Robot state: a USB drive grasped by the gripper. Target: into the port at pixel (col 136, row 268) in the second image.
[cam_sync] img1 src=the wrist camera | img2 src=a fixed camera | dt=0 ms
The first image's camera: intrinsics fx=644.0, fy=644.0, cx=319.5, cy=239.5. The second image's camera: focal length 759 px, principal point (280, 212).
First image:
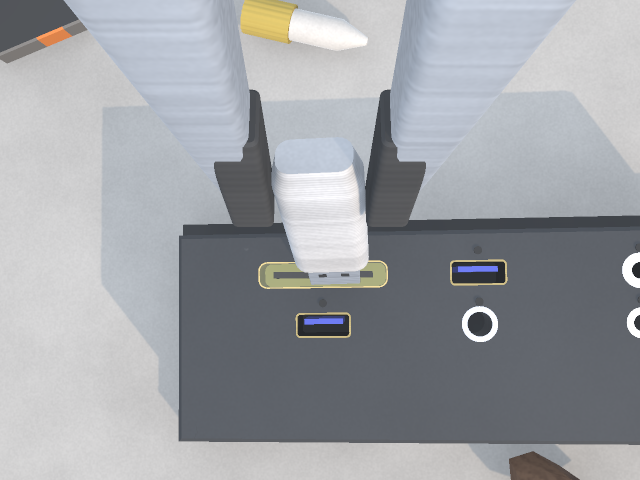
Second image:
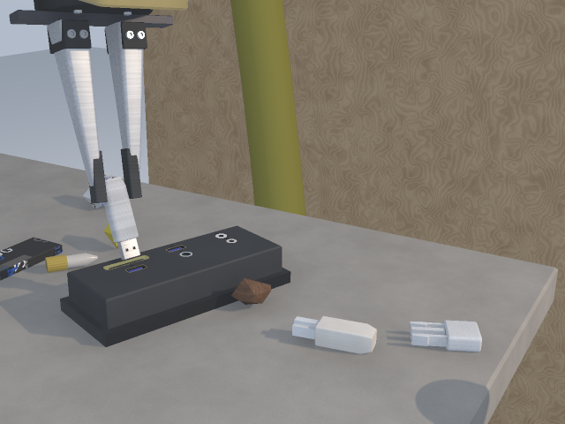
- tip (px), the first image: (335, 275)
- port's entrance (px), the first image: (323, 325)
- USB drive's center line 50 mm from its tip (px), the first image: (315, 165)
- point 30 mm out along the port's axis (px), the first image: (311, 335)
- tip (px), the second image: (131, 257)
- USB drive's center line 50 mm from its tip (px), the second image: (112, 183)
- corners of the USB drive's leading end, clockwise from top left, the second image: (121, 260), (137, 255), (140, 255), (124, 259)
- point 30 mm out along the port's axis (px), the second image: (133, 224)
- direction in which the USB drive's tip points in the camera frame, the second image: [0.24, 0.97, 0.05]
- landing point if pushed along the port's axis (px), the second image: (131, 261)
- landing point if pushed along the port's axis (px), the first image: (336, 275)
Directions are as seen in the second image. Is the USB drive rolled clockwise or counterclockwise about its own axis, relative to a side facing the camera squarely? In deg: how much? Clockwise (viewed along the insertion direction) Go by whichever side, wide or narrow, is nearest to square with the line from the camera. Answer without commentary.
counterclockwise, 27°
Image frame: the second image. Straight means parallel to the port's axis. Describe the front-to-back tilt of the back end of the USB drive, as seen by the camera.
Leaning away from the camera
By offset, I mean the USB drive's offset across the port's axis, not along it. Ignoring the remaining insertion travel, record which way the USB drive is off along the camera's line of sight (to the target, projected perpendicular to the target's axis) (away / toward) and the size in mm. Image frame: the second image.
Away, 12.3 mm
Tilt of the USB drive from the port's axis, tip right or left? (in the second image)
right
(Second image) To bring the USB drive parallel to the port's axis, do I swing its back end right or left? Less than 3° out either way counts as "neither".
right
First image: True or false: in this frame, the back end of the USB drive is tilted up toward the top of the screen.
True
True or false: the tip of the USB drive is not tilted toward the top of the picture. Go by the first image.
True
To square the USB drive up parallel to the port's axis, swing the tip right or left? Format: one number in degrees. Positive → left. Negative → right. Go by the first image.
1
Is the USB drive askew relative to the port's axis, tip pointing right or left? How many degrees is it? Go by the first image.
right, 1°
